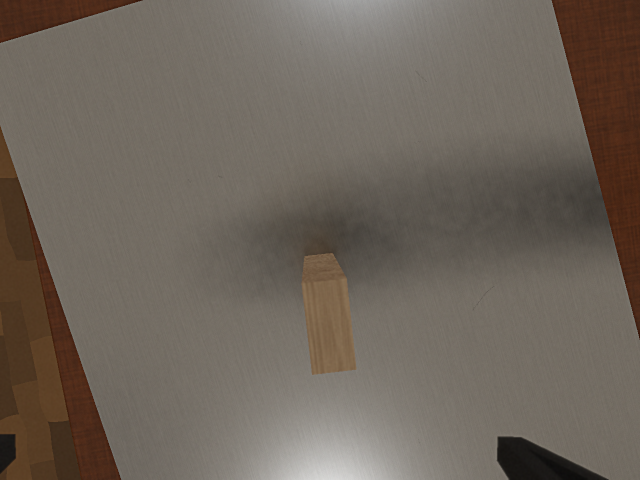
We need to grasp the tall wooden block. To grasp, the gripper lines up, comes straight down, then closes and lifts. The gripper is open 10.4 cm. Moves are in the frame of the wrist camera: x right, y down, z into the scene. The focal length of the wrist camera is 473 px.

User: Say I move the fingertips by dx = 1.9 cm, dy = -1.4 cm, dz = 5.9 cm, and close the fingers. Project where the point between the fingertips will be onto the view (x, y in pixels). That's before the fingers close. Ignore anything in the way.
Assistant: (337, 330)

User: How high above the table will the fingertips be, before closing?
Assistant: 10.1 cm

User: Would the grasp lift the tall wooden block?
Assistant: No

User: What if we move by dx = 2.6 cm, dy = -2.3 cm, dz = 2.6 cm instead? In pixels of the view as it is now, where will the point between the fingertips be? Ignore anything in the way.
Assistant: (366, 319)

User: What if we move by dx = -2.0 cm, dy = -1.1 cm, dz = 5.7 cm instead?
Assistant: (222, 340)
